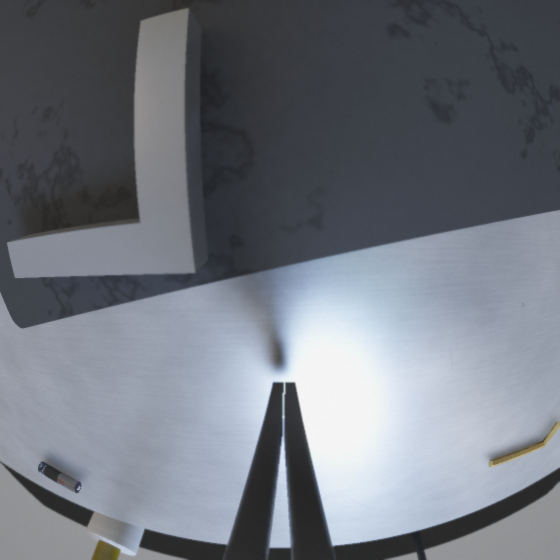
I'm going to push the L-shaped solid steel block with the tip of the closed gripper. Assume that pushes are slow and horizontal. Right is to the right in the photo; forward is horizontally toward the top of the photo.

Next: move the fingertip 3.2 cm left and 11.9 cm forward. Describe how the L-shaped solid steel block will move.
It slides, and turns counterclockwise by about 10° (seen from above).

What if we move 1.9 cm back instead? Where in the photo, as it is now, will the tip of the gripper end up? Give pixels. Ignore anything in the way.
(283, 423)
